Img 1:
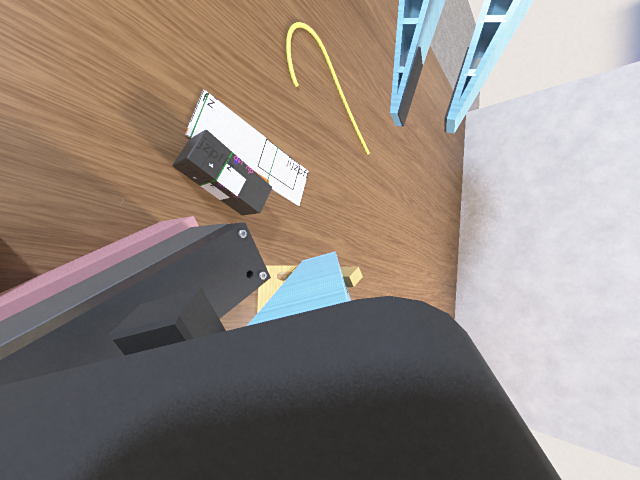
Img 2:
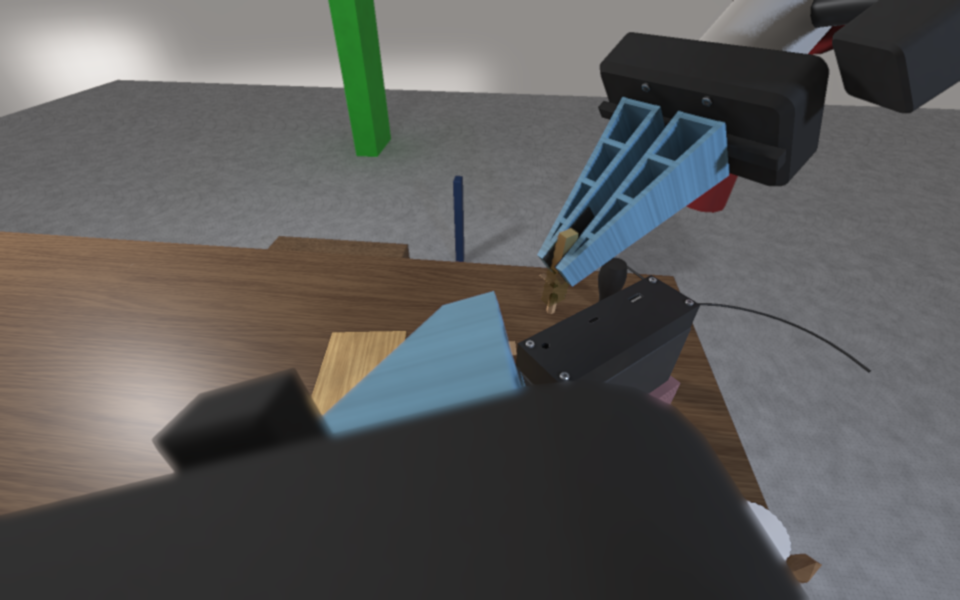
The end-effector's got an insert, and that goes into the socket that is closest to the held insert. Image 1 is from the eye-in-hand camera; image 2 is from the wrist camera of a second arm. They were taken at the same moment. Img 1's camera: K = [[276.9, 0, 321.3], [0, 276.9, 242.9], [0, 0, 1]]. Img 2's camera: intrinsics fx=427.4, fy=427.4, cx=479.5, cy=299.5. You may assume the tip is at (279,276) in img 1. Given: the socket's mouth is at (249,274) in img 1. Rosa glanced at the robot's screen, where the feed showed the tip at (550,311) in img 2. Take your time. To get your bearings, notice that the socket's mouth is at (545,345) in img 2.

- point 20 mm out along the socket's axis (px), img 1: (269,276)
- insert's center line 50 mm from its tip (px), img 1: (348,276)
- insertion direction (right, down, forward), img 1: [-0.74, 0.01, 0.67]
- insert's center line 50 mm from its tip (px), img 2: (566,240)
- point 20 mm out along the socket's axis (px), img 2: (549,322)
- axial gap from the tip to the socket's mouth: 29.4 mm
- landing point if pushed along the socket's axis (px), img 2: (545,346)
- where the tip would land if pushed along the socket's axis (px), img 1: (250,272)
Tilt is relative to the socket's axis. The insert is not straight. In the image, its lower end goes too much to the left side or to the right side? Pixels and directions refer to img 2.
left
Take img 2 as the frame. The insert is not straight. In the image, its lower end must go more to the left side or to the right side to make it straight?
right
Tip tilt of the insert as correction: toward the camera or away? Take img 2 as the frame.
As correction, the tip should be tilted 3° toward the camera.
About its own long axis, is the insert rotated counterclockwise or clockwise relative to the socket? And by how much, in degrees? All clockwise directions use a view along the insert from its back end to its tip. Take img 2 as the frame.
Can't tell exactly from this view: probably between 20° clockwise and 11° counterclockwise. I'd look again from closer, or from another side.
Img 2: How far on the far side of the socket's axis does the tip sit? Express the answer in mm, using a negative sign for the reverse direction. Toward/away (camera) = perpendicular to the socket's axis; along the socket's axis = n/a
-1.1
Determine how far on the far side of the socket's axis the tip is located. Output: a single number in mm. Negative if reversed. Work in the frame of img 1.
0.4
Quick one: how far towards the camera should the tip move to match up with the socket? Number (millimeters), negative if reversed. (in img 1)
0.4
